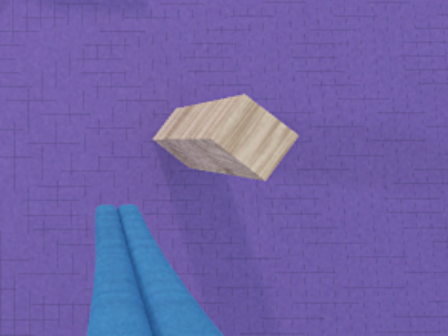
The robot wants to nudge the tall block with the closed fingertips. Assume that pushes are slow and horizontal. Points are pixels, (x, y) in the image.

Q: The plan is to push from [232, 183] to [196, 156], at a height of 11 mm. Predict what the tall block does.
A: It slides, and turns clockwise by about 15° (seen from above).
